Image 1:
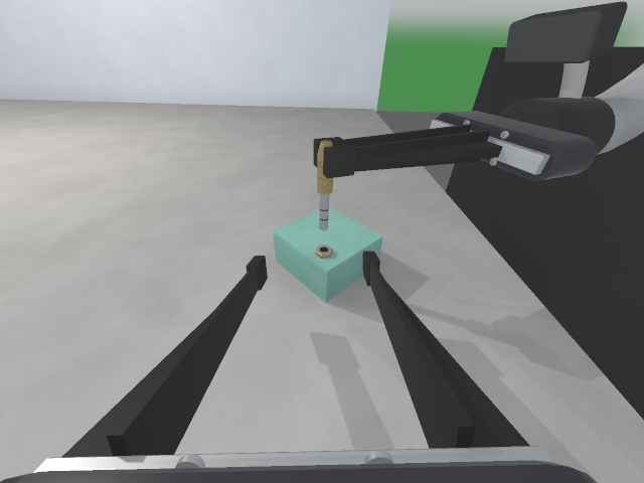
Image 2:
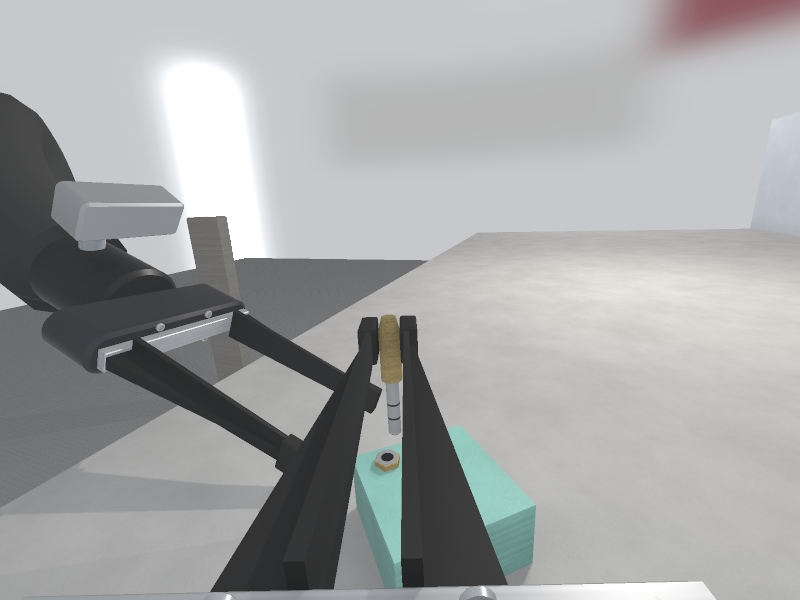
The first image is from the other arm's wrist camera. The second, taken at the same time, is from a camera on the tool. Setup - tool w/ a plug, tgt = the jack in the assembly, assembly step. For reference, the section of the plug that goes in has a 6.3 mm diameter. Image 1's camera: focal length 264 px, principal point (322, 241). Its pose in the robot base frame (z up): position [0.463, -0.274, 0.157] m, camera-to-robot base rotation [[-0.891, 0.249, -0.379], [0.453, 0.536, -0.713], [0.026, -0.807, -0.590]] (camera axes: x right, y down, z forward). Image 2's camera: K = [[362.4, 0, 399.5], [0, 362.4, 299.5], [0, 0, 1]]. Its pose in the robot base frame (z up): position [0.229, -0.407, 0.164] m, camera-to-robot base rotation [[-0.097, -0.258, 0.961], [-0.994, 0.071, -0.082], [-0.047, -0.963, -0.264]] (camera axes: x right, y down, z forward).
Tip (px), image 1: (323, 229)
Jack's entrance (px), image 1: (324, 249)
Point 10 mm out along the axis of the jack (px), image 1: (324, 238)
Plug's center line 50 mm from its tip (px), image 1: (325, 161)
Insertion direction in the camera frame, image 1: [-0.03, 0.81, 0.59]
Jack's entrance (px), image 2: (387, 457)
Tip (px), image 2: (395, 432)
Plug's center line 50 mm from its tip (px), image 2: (389, 339)
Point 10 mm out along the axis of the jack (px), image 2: (386, 440)
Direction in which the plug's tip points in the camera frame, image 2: [0.05, 0.96, 0.26]
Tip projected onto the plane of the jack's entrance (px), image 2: (396, 457)
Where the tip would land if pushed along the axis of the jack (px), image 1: (322, 245)

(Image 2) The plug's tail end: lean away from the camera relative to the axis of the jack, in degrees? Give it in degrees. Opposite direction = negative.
0

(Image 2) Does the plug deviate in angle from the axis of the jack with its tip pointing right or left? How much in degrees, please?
0°
